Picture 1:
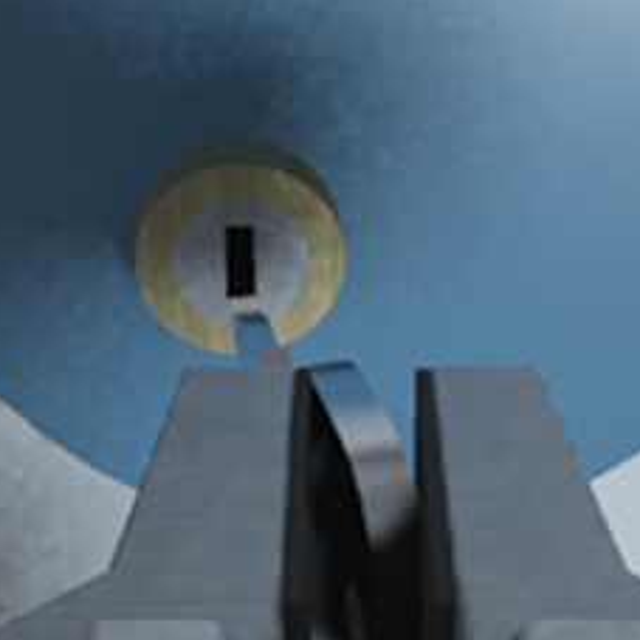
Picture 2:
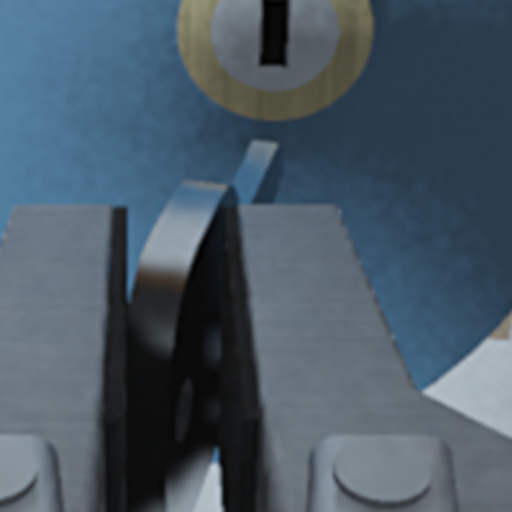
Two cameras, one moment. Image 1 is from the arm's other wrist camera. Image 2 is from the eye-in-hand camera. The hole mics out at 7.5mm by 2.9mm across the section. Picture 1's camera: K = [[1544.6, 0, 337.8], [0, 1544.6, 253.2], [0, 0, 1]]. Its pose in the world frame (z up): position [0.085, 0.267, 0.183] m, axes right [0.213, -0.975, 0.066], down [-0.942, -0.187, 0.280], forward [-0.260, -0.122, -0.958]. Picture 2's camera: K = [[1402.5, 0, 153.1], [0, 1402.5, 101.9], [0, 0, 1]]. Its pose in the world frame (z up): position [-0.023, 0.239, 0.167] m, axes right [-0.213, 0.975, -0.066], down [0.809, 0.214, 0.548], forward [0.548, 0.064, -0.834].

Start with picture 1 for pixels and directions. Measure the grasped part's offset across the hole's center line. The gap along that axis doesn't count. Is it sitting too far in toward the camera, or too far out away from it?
Too far in toward the camera

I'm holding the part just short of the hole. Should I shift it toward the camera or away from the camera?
I should shift it away from the camera.
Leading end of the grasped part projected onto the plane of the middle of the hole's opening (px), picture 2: (268, 71)
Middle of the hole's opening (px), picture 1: (240, 262)
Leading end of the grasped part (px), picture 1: (246, 323)
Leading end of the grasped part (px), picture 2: (270, 162)

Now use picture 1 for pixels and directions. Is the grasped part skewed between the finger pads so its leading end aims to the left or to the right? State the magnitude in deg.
Left, 15°
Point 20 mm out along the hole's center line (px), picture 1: (242, 367)

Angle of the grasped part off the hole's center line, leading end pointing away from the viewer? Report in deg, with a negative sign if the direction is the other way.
-1

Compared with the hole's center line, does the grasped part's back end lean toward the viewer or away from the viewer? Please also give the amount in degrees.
Away, 1°
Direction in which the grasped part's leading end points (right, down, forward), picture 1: [-0.27, -0.42, 0.87]
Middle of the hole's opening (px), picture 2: (274, 32)
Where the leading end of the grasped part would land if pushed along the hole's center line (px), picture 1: (243, 219)
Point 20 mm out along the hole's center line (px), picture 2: (277, 117)

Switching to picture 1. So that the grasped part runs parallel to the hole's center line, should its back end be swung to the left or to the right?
Left

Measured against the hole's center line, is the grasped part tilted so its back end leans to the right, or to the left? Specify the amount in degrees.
Right, 12°
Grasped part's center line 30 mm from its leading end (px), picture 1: (348, 543)
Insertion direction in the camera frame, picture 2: [0.07, -0.41, 0.91]
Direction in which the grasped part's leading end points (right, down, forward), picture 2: [0.27, -0.39, 0.88]
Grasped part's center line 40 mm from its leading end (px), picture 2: (148, 433)
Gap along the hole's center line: 20.4 mm

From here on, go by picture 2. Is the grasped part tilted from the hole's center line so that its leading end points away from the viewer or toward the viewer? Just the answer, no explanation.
Away

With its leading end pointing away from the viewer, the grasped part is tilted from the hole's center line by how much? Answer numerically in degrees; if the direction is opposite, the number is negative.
2
